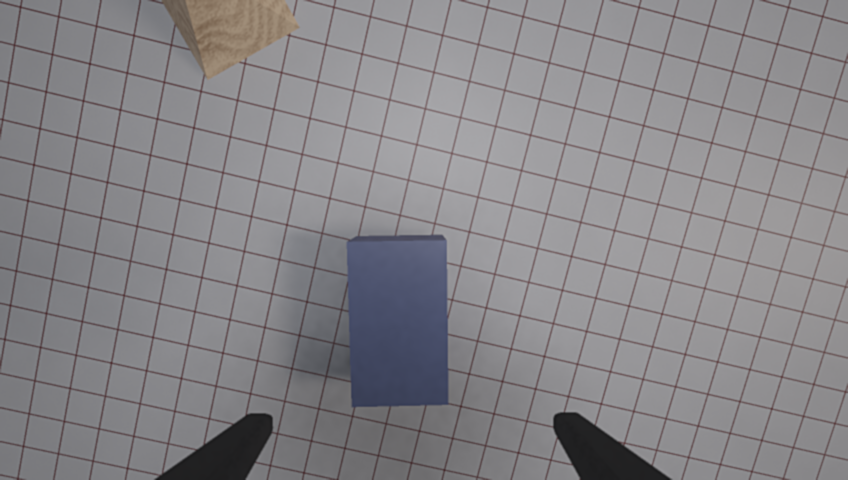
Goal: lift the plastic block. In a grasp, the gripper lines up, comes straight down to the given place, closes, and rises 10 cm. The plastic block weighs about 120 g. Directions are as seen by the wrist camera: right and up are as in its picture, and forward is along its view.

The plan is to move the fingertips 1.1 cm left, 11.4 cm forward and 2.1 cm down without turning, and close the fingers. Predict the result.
It's held firmly, and lifts cleanly.
